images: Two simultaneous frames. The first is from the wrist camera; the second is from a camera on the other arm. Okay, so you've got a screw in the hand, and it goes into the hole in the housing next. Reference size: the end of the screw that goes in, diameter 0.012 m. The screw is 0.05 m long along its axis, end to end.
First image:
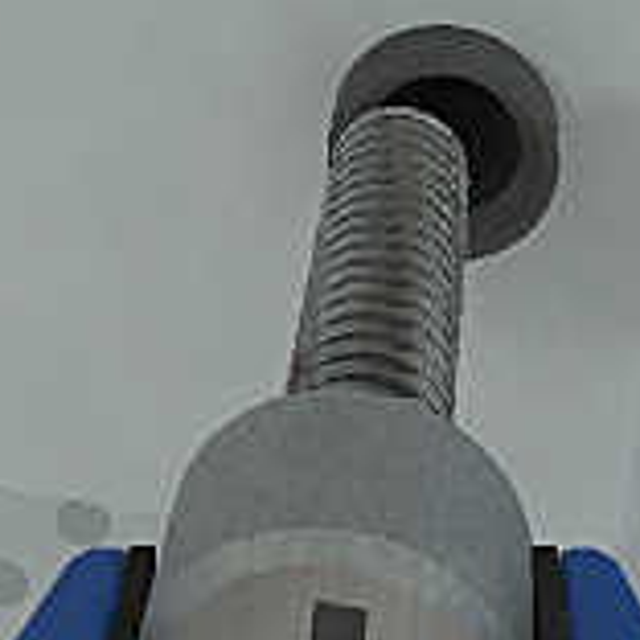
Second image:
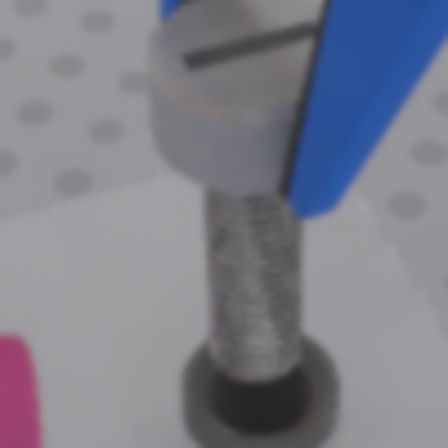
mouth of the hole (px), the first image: [442, 158]
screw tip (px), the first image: [400, 165]
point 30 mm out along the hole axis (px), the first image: [418, 427]
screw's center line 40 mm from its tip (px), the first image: [347, 571]
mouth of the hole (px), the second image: [260, 383]
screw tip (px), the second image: [255, 347]
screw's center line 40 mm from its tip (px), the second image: [253, 113]
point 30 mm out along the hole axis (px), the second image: [259, 217]
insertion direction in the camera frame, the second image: [-0.02, 0.72, 0.69]
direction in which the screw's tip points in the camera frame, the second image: [-0.02, 0.72, 0.69]
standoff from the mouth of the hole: 3 mm
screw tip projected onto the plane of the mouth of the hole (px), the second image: [255, 362]
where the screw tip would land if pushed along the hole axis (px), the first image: [403, 144]
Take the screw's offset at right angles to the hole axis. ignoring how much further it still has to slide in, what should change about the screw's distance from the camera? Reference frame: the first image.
make it farther
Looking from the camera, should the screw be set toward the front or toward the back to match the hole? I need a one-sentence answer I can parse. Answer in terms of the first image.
It should be set toward the back.
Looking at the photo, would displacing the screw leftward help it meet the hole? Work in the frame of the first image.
No
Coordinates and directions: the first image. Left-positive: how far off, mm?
4 mm
